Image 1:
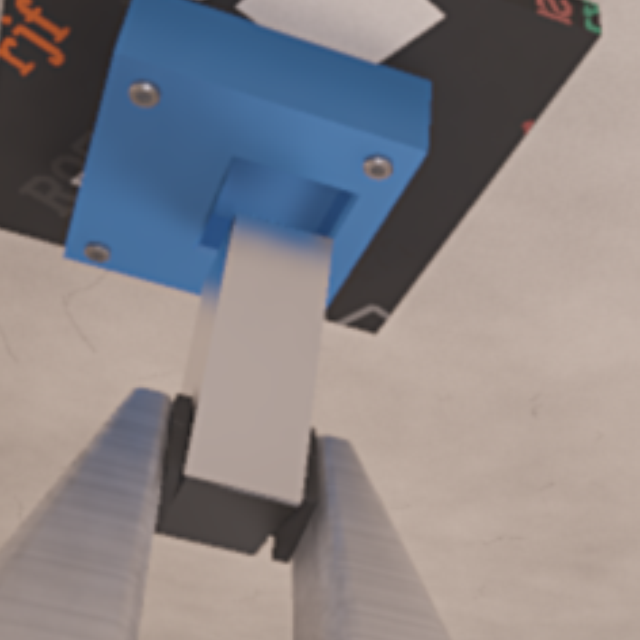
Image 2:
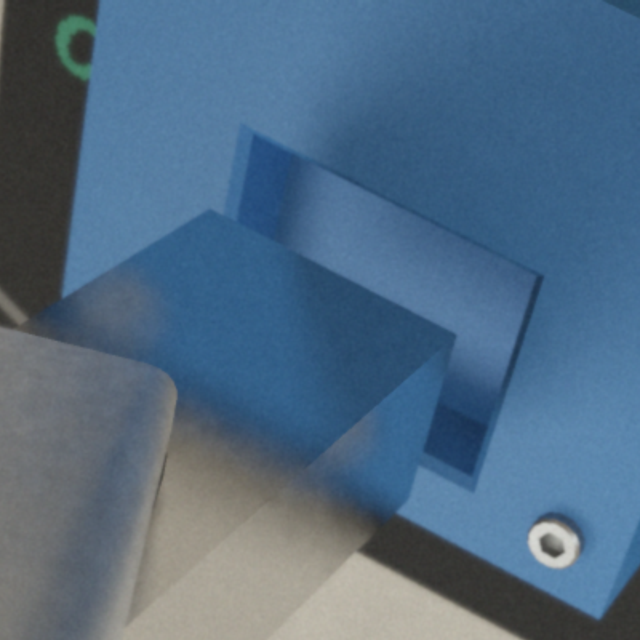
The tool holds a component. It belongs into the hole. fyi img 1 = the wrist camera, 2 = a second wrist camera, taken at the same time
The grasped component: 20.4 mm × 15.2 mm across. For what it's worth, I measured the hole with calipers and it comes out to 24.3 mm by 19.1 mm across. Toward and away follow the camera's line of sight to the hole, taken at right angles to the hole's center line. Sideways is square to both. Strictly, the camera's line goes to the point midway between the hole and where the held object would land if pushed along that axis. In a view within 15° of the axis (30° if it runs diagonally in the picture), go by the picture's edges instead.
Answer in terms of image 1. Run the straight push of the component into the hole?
Yes. It's lined up and straight, so guide it straight in.
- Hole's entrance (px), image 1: (272, 223)
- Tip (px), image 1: (266, 260)
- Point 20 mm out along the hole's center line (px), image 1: (254, 327)
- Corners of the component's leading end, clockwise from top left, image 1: (237, 209), (333, 237), (292, 306), (203, 281)
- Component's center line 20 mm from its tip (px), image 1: (247, 371)
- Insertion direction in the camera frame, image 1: [0.11, -0.77, 0.62]
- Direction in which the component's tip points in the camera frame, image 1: [0.10, -0.78, 0.62]
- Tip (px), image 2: (314, 355)
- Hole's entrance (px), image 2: (361, 314)
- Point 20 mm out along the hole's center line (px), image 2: (220, 425)
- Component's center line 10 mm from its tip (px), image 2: (241, 413)
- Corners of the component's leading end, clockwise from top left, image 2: (212, 206), (459, 332), (410, 497), (181, 377)
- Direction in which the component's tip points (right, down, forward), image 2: [0.37, -0.51, 0.77]
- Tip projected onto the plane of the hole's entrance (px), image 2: (364, 316)
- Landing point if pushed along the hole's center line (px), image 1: (272, 222)
